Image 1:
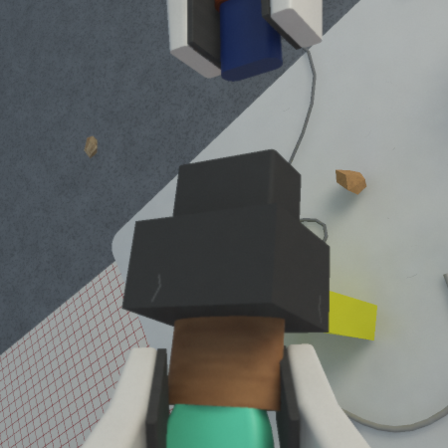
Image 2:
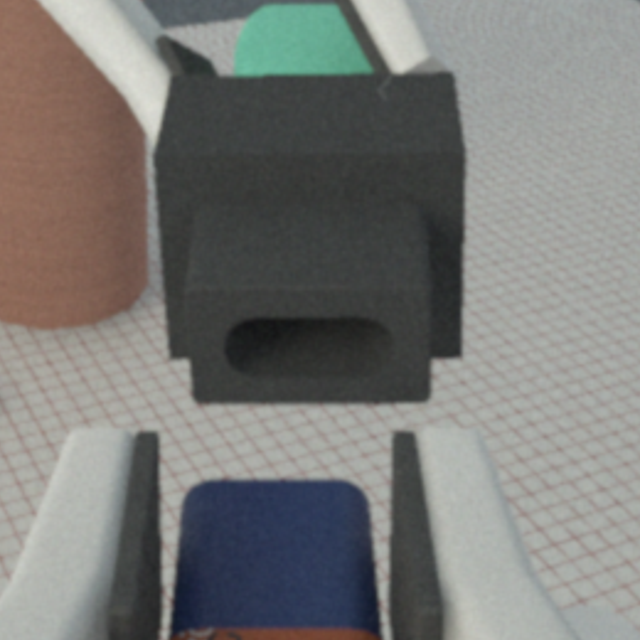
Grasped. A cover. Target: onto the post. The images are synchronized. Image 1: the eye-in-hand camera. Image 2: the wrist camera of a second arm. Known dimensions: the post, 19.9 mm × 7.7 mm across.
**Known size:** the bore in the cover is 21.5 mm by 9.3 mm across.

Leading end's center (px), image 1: (240, 170)
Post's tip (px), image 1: (251, 69)
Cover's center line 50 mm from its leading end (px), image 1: (224, 354)
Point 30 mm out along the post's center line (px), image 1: (255, 165)
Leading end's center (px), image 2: (309, 347)
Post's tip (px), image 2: (275, 510)
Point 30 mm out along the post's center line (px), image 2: (275, 361)
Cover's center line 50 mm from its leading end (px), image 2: (315, 144)
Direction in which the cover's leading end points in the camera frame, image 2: [-0.04, 0.41, -0.91]
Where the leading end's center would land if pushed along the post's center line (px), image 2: (315, 499)
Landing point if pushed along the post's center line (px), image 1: (237, 72)
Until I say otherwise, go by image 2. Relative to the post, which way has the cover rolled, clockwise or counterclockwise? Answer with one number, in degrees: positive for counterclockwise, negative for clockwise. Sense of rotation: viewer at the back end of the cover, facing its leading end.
-2
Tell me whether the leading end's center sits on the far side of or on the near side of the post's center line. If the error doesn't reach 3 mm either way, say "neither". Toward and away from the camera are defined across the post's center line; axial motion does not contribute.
neither
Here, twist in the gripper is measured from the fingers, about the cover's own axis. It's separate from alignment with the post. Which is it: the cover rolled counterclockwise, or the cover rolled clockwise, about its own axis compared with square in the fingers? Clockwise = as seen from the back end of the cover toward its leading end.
Counterclockwise
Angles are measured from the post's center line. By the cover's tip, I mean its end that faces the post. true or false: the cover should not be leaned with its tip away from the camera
true
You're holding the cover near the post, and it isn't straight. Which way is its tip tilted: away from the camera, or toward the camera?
away
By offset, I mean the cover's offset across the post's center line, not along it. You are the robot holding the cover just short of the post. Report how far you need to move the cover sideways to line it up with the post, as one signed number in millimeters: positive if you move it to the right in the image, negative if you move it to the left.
-4.2 mm
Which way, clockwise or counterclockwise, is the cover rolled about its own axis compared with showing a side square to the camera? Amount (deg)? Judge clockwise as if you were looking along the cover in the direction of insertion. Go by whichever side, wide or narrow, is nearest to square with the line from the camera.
Clockwise, 3 deg
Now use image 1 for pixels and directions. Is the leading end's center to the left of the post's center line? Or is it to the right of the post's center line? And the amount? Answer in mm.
Left, 4.3 mm
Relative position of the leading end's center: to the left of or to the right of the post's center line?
Left
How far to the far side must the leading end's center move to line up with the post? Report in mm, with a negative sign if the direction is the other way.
-0.9
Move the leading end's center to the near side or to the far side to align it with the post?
Near side
